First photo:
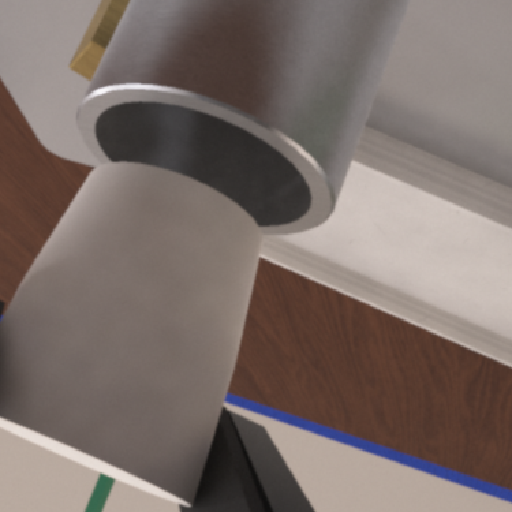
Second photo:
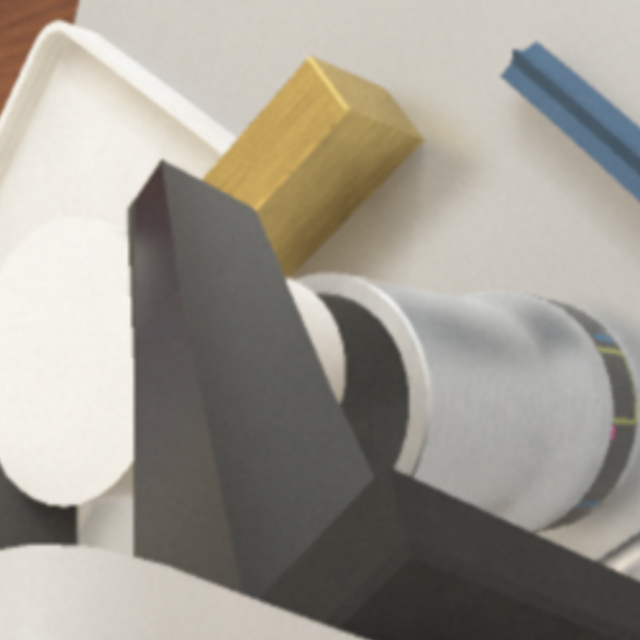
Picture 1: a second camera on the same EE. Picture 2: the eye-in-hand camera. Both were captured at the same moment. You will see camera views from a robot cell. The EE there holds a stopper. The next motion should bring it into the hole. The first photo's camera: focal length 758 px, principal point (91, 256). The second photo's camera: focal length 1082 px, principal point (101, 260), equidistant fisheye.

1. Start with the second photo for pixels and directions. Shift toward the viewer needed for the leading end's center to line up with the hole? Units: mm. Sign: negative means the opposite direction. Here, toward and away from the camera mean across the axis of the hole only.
+5

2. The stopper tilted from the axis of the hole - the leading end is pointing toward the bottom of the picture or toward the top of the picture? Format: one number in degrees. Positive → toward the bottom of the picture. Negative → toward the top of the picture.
-1
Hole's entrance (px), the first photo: (199, 169)
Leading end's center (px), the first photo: (173, 213)
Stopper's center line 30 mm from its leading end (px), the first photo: (95, 399)
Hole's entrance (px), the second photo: (314, 406)
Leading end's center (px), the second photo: (266, 373)
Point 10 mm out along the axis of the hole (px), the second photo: (269, 404)
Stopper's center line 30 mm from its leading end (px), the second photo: (110, 364)
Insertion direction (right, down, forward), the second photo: [0.75, 0.13, 0.65]
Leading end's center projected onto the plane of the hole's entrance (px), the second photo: (288, 375)
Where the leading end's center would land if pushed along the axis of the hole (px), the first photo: (185, 184)

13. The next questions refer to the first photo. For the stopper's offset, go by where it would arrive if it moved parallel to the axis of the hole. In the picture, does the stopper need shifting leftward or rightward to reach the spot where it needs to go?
It needs shifting rightward.

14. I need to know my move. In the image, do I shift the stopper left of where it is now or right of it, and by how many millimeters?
Right of it, 1 mm
